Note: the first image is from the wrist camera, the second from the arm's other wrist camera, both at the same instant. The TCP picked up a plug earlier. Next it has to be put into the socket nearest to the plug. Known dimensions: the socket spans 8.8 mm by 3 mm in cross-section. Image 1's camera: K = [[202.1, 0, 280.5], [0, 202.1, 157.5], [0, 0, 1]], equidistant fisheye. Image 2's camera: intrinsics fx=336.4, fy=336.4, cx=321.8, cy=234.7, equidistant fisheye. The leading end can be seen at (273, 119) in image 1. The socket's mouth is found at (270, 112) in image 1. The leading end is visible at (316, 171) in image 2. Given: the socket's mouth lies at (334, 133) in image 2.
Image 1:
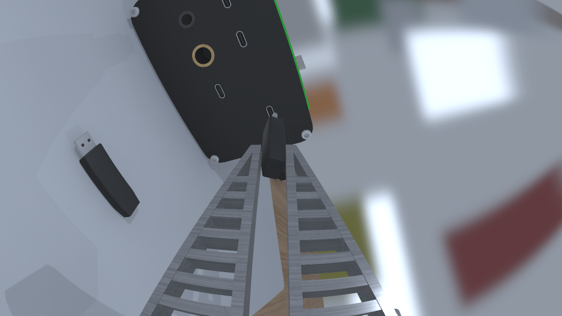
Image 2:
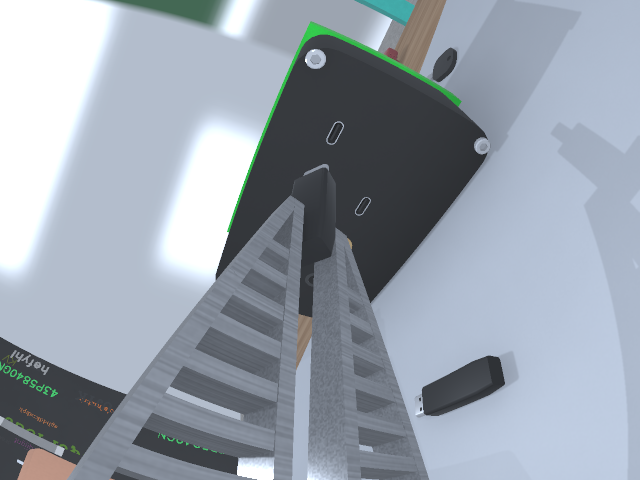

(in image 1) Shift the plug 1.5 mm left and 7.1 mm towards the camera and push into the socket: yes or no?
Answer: No. That move goes the wrong way. Swing the plug's tail end 2° left, pivoting on its leading end. Roll it 38° counterclockwise, as seen from its tail end. Move the plug 1.5 mm left and 7.1 mm away from the camera. Then guide it straight in.
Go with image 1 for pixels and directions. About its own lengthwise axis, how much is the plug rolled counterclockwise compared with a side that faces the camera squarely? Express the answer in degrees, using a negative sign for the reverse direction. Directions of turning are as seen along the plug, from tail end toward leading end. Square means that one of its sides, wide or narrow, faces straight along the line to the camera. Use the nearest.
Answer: -19
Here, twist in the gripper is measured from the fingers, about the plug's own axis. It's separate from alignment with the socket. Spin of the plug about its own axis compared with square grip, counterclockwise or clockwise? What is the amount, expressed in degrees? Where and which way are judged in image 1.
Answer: Clockwise, 20°
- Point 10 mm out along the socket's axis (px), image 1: (270, 120)
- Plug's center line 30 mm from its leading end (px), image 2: (309, 232)
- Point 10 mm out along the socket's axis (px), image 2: (335, 144)
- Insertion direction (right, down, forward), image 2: [0.00, -0.64, 0.77]
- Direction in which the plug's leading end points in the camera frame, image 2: [0.04, -0.63, 0.78]
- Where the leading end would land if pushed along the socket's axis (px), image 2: (317, 142)
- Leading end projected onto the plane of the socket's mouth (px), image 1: (274, 102)
